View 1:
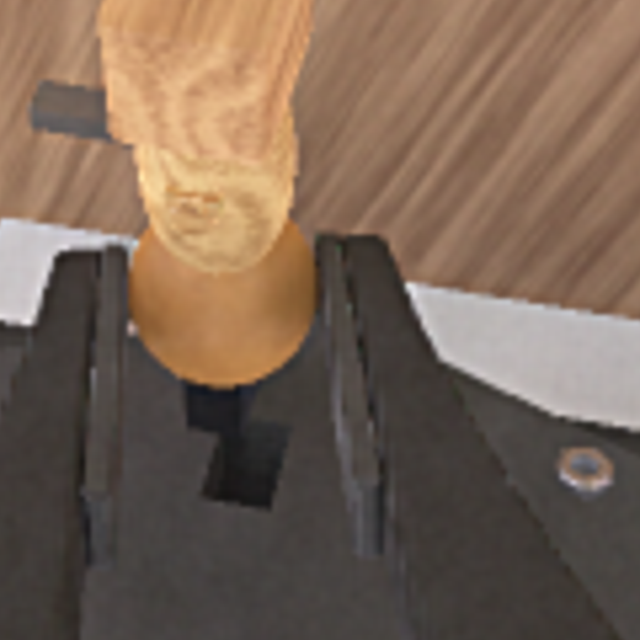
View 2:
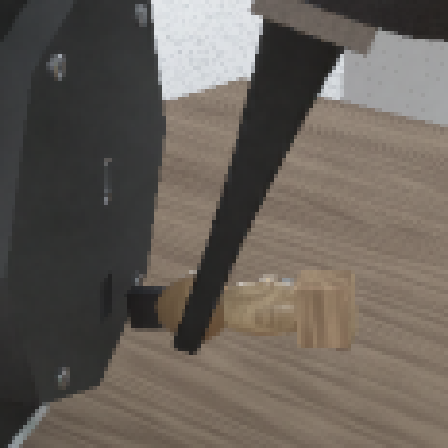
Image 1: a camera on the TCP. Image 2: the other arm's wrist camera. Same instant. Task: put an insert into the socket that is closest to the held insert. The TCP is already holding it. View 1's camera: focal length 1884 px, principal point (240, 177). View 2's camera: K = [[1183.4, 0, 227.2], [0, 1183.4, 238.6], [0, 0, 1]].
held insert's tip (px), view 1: (227, 394)
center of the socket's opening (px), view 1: (247, 460)
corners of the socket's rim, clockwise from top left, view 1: (224, 413), (292, 425), (270, 511), (199, 498)
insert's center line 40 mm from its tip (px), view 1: (213, 90)
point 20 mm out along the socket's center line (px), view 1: (251, 305)
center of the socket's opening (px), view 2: (106, 297)
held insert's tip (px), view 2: (131, 307)
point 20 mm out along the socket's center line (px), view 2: (188, 309)
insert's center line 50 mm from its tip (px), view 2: (339, 308)
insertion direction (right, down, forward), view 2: [-0.97, -0.13, 0.22]
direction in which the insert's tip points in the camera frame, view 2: [-0.96, 0.01, 0.26]
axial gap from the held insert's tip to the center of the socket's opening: 5 mm
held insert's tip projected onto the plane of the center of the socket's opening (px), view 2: (110, 303)
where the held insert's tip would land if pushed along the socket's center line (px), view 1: (227, 433)
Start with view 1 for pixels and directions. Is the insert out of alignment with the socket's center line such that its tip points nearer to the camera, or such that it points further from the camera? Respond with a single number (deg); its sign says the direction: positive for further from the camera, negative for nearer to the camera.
+8
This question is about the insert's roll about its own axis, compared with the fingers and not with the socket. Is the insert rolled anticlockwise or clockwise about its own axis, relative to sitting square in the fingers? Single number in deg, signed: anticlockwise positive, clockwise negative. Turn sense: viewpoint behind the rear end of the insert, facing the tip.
-17
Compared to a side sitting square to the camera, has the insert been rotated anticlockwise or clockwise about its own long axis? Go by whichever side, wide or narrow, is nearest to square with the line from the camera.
clockwise
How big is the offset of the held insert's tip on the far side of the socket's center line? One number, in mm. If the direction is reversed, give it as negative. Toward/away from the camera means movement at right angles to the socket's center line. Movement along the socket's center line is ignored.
+3
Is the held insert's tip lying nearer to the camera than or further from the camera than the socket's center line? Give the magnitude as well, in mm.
further, 3 mm
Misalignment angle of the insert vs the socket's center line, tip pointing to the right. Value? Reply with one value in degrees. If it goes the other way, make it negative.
+2
